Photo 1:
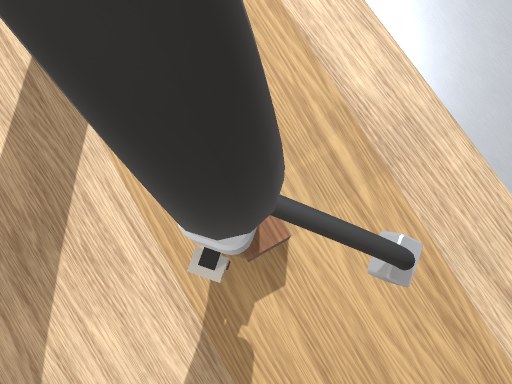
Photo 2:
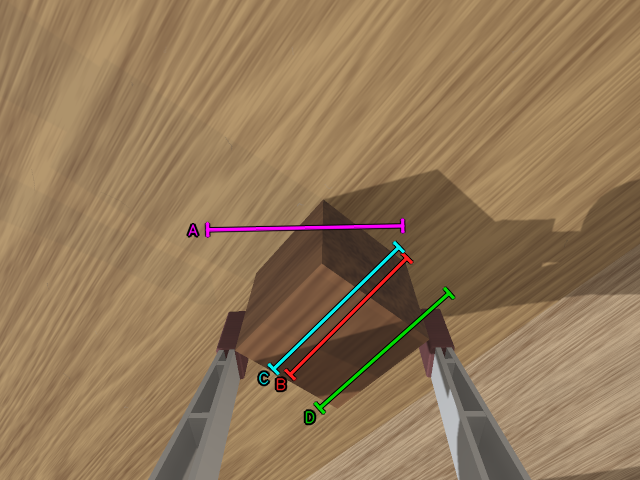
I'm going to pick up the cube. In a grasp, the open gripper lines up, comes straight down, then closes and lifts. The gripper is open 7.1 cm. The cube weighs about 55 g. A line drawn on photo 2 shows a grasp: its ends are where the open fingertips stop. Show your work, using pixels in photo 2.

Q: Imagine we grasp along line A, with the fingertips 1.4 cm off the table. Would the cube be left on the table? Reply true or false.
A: Open fingertips: (207, 229) and (402, 225)
Way in: clear.
The fingers overlap it by 3.2 cm from their tips.
They meet a corner or a slope.
That's too steep for friction to hold.
Answer: true
